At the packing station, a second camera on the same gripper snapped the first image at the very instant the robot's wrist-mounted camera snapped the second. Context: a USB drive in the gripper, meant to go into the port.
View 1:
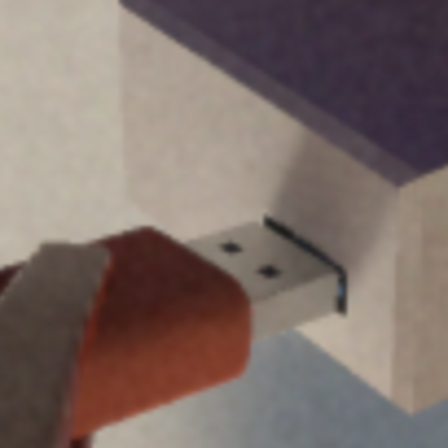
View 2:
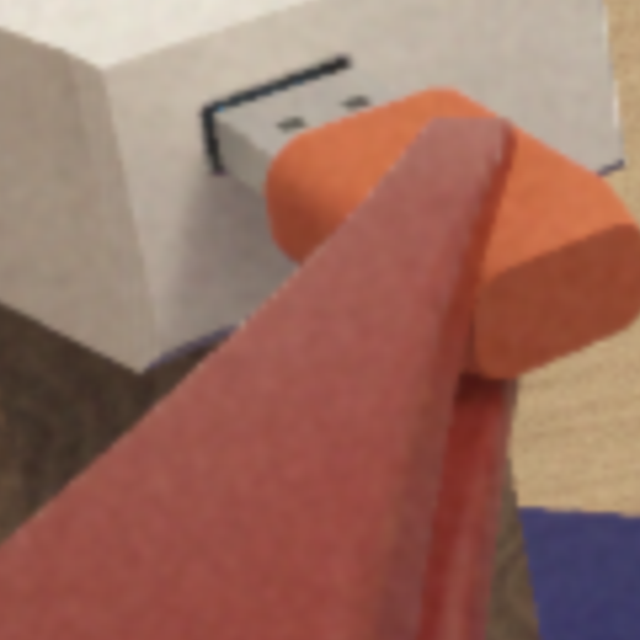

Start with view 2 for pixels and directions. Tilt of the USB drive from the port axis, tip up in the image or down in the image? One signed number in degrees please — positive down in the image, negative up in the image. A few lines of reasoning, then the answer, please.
Tip at (290, 115)
30 mm back along its center line: (508, 262)
If it were straight, that would be at (532, 200)
The difference has a component of 66.9 px down in the image
At about 14.98 px/mm, that's 66.9 / 14.98 = 4.5 mm
Its tail end leans asin(4.5 / 30) = 9° that way, so its tip points up in the image
Final answer: -9
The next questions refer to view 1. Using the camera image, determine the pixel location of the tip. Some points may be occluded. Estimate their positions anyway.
(295, 266)
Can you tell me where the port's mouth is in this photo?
(304, 264)
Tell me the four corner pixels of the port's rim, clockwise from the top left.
(263, 211), (347, 271), (346, 319), (263, 258)
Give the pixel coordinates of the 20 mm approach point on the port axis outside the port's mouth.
(118, 339)
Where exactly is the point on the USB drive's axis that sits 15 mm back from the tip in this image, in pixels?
(165, 309)
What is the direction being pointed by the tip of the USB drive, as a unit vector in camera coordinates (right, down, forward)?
[0.67, -0.23, 0.70]
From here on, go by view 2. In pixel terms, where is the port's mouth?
(281, 113)
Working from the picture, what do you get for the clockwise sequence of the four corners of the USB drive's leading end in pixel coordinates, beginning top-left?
(212, 113), (358, 64), (364, 117), (220, 167)
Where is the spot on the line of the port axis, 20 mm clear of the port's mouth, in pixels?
(435, 167)
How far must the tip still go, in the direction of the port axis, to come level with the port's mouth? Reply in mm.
0.9 mm
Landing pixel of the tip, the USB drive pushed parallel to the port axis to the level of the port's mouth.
(284, 113)
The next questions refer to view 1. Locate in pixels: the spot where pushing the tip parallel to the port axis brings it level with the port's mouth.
(302, 263)
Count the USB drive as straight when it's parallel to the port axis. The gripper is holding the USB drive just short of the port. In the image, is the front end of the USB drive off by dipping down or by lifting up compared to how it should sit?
down
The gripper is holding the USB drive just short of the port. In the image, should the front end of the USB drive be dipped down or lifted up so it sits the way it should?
up
